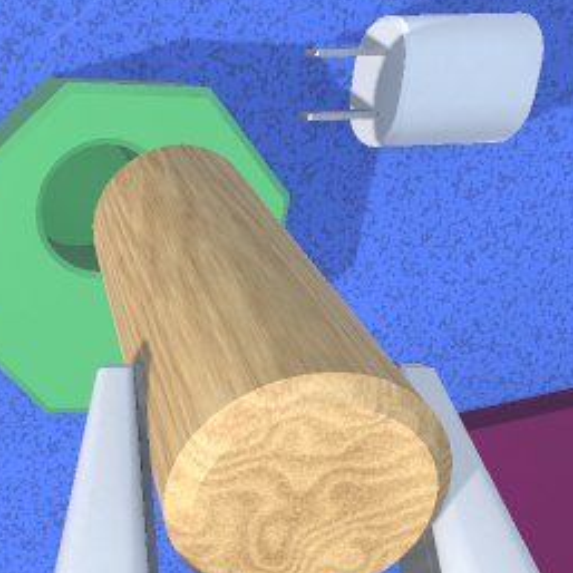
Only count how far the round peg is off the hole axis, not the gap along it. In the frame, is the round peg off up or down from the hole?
up
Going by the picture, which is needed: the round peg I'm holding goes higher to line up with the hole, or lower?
lower
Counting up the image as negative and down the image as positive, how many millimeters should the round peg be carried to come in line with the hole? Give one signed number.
+6 mm
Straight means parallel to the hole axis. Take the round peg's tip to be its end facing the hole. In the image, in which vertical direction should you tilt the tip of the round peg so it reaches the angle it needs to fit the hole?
Down
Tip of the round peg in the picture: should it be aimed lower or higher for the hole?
lower
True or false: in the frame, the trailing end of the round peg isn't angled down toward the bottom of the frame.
False
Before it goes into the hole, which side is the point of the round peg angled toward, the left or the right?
It's angled toward the right.
